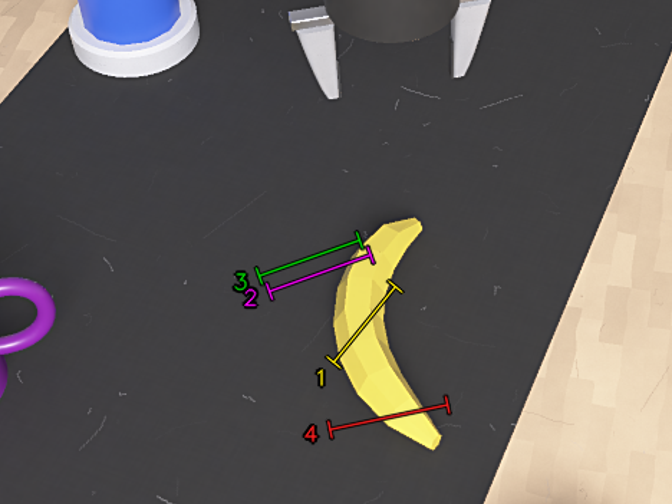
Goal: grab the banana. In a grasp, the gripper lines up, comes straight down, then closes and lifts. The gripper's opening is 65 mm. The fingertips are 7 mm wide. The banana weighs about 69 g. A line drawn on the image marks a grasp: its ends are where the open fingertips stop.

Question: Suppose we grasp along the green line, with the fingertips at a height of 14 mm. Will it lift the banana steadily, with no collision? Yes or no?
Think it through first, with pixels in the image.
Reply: Open fingertips: (259, 275) and (359, 240)
Way in: a finger hits the banana at (372, 236).
Answer: No
